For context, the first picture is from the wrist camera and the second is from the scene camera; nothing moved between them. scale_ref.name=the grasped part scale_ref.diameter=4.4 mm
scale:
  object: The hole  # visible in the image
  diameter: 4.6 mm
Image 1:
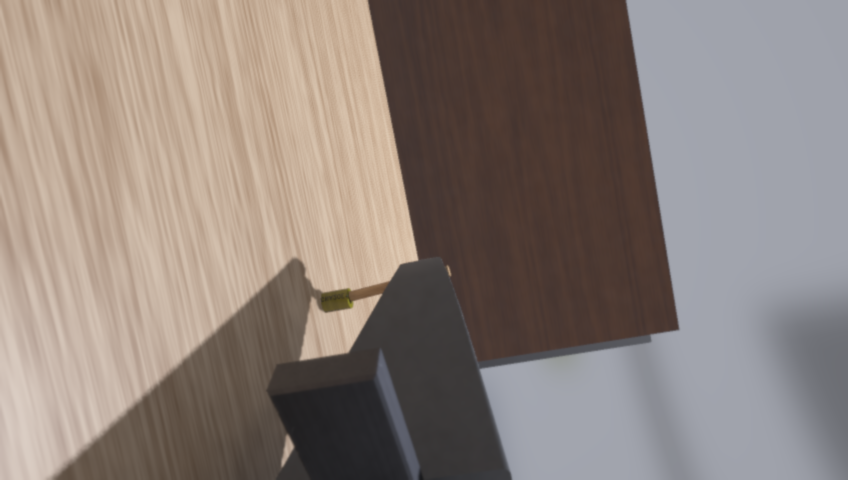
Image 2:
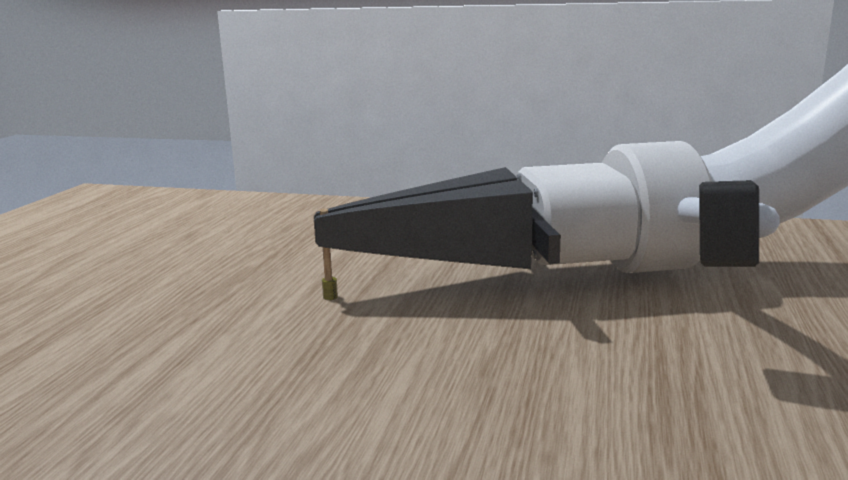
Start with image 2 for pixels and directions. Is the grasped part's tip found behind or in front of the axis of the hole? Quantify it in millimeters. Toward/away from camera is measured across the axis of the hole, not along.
in front, 0.5 mm

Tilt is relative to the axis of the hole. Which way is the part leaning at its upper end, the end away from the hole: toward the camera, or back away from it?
Toward the camera

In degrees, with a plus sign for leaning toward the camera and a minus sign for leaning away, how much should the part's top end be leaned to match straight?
-5°
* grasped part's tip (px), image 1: [350, 296]
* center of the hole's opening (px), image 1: [350, 298]
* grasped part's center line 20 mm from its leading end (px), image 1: [396, 284]
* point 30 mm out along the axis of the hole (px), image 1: [421, 285]
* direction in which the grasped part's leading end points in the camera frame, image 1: [-0.96, 0.26, 0.14]
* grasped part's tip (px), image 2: [328, 279]
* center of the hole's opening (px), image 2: [329, 279]
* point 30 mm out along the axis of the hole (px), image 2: [325, 229]
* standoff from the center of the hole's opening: 0.3 mm
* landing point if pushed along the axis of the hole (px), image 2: [328, 279]
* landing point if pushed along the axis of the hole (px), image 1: [350, 296]
